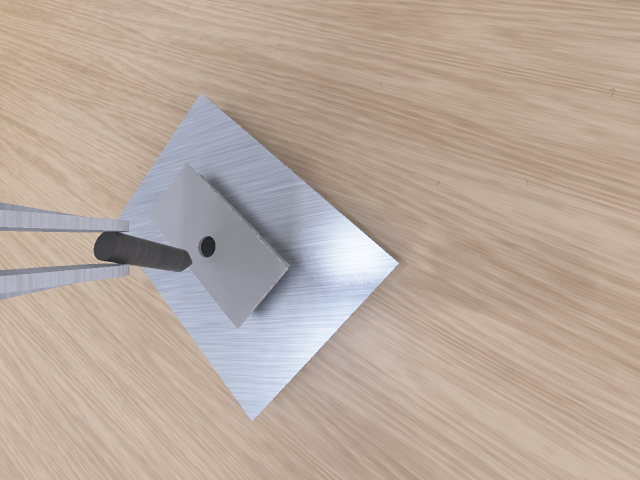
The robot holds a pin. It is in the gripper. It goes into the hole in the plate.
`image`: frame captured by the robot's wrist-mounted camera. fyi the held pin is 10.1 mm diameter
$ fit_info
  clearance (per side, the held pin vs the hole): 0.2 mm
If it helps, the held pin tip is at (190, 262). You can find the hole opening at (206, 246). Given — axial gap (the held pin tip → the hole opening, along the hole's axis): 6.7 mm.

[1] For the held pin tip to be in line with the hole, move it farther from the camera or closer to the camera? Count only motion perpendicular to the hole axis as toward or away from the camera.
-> Closer
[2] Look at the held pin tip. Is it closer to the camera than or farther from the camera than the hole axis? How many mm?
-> Farther, 2.7 mm
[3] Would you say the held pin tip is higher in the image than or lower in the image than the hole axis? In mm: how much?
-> Lower, 7.7 mm
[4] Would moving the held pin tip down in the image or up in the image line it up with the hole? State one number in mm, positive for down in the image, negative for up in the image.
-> -7.7
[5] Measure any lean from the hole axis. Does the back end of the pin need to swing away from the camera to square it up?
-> Yes
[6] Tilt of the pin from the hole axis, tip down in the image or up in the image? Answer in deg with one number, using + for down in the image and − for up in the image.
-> 9
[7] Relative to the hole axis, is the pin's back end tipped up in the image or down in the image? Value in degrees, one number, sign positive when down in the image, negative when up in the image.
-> -9
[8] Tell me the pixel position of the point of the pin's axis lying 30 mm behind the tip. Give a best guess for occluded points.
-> (126, 249)
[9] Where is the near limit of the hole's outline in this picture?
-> (215, 246)
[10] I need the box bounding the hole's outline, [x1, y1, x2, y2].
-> [198, 235, 215, 257]
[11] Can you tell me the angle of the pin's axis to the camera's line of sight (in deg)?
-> 43°
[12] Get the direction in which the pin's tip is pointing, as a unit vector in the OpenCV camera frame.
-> [0.26, 0.23, 0.94]
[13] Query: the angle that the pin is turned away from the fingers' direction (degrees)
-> 16°
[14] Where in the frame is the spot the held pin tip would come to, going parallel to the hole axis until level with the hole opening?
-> (201, 262)
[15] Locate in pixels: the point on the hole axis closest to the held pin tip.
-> (195, 245)
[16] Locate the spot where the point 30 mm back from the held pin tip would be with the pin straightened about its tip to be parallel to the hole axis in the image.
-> (120, 263)
